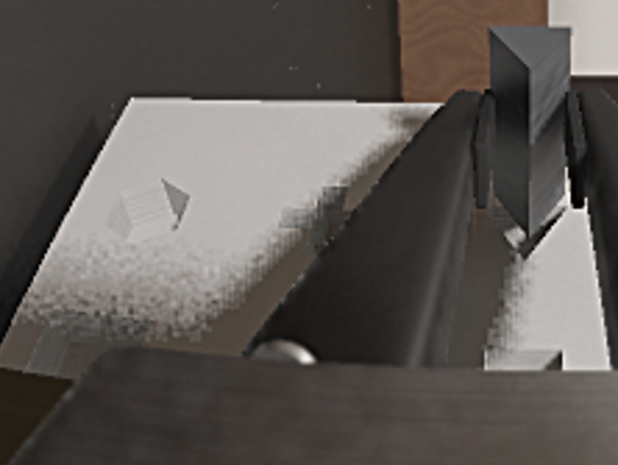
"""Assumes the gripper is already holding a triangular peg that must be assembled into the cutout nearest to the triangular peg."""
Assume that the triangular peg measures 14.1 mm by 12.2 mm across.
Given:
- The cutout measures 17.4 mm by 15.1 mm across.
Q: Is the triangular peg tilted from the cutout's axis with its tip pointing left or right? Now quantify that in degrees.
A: 0°
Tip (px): (529, 208)
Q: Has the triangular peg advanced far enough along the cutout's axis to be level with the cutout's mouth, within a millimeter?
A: No
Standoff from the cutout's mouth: 3.7 mm
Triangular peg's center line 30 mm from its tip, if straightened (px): (529, 84)
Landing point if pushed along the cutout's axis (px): (529, 222)
